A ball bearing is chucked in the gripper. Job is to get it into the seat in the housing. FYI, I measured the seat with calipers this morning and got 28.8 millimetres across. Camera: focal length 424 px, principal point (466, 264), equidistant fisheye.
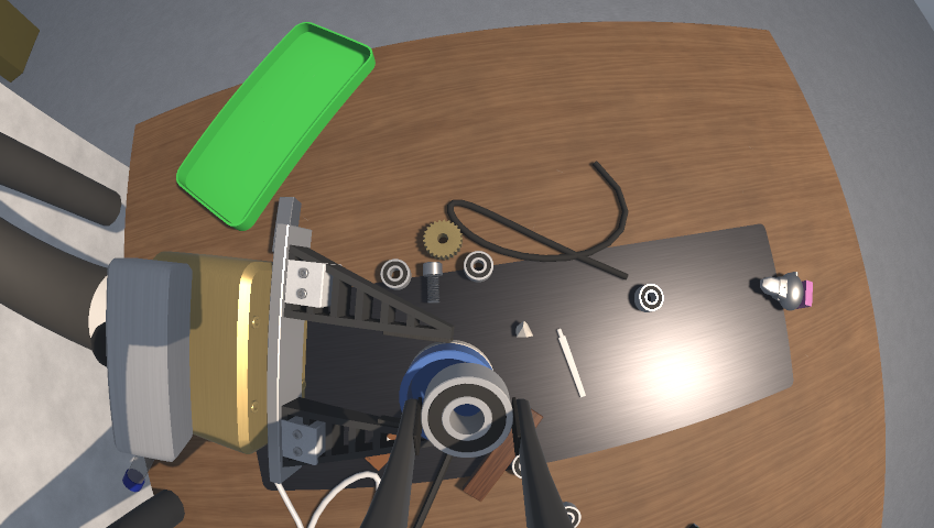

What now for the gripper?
Swing the ball bearing's rear end 6° closer to the camera, pivoting on its leading end. Move the ball bearing 0.6 cm left. Then slide it straight in.

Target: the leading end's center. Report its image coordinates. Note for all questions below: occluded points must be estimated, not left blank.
(467, 402)

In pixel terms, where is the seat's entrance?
(449, 399)

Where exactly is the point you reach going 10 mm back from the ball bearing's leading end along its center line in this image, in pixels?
(467, 415)

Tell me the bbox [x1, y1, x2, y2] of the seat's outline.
[407, 358, 491, 438]

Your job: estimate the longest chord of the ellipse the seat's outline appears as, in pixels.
85

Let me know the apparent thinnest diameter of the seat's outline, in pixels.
79

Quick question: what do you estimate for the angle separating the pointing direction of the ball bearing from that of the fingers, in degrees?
19

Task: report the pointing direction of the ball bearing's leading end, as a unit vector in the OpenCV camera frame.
[0.00, -0.09, 1.00]

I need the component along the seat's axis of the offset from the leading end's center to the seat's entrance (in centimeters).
0.2

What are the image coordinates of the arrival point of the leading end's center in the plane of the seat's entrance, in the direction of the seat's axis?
(466, 400)
